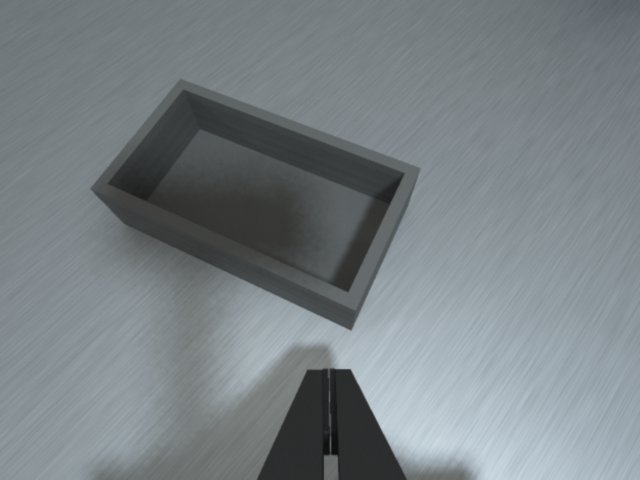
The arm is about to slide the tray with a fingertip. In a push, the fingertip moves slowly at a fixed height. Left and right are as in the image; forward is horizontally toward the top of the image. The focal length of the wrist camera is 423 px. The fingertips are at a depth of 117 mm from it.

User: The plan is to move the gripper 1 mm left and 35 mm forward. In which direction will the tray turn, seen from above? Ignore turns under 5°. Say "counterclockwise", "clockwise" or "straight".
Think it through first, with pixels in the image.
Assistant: The push goes from (329, 379) to (323, 261).
In the image, it goes mostly up.
The center of mass is at (262, 202). Projected to the push's height, it's at (258, 186).
The push's line passes right of the center of mass.
Pushing up, right of the center of mass, turns it counterclockwise.
Answer: counterclockwise

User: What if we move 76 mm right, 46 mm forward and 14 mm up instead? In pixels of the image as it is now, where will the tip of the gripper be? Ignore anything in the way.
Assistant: (590, 205)

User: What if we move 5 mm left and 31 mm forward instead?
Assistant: (312, 273)
